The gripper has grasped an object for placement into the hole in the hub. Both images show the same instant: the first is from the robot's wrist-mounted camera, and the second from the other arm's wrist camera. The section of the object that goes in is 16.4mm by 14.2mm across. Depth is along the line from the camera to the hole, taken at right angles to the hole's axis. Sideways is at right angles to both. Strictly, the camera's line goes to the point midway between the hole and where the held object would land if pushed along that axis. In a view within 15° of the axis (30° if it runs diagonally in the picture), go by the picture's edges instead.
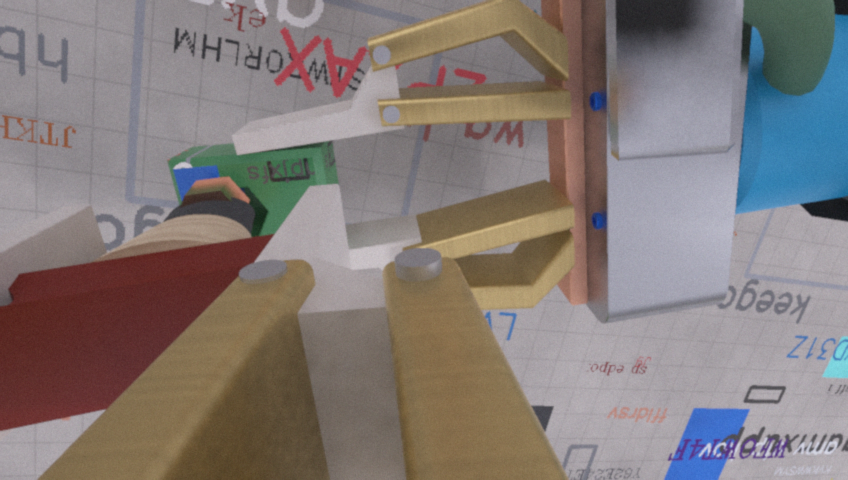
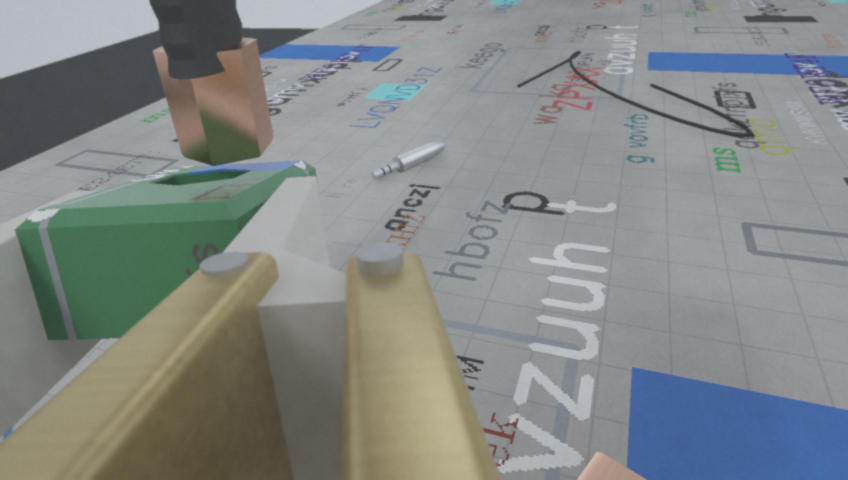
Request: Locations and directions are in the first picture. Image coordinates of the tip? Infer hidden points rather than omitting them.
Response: [218, 203]
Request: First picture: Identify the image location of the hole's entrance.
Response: [238, 214]
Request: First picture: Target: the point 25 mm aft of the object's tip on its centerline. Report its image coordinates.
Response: [205, 229]
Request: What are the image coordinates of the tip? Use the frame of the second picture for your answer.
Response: [230, 149]
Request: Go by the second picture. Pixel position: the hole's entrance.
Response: [201, 176]
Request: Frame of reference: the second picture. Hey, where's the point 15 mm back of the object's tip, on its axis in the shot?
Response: [211, 65]
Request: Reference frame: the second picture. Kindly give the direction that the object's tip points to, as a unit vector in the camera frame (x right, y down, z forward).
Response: [0.02, 0.85, 0.52]
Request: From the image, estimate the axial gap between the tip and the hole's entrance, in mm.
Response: 4
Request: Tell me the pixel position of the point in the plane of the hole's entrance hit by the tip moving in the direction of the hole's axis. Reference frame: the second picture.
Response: [233, 172]
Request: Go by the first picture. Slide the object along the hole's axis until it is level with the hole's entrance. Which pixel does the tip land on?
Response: [224, 198]
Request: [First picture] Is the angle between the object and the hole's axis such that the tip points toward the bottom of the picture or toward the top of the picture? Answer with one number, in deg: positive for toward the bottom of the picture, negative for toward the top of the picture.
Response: 4.1
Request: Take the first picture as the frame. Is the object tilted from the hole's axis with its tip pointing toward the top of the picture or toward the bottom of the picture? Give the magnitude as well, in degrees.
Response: 4.1° down
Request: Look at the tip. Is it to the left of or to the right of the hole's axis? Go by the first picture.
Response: Left
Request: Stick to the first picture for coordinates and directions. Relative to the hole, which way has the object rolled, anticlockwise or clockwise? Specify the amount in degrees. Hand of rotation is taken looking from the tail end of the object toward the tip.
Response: 0.0°
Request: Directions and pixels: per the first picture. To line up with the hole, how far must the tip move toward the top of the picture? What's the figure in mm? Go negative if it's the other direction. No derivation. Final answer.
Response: -5
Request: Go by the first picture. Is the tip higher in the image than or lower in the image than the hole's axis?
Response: Higher
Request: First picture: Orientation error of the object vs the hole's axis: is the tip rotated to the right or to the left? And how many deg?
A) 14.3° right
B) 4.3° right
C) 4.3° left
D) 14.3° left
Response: D
